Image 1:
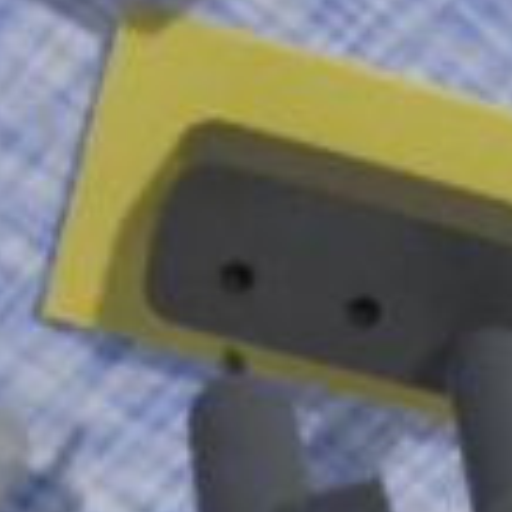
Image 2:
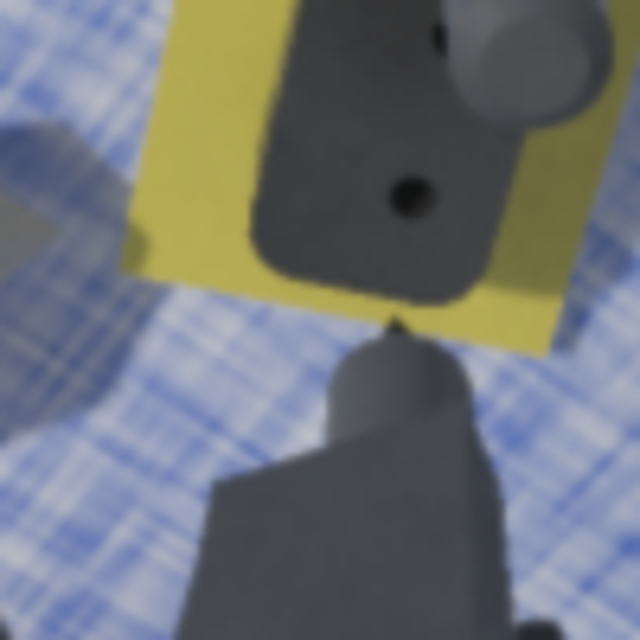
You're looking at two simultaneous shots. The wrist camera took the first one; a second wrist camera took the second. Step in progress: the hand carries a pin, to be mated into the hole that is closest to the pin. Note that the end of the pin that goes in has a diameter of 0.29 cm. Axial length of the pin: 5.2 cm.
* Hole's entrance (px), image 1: (236, 278)
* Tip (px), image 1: (229, 346)
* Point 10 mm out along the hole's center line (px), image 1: (235, 317)
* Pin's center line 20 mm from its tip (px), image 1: (245, 446)
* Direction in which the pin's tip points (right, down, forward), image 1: [-0.09, -0.56, 0.82]
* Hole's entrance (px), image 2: (413, 197)
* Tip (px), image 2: (395, 316)
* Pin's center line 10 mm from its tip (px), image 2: (398, 369)
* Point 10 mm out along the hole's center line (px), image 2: (414, 250)
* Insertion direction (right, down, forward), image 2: [0.00, -0.54, 0.84]
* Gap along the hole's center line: 20.1 mm
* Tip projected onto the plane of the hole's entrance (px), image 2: (394, 204)
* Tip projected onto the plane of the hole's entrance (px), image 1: (231, 265)

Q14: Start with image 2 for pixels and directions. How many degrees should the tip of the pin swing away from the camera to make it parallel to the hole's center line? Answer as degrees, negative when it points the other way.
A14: -5

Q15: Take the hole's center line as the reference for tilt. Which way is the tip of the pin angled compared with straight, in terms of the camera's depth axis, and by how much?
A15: Away from the camera, 5°

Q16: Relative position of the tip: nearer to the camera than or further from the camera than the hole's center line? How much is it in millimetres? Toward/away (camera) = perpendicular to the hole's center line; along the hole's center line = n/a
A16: 0.7 mm further
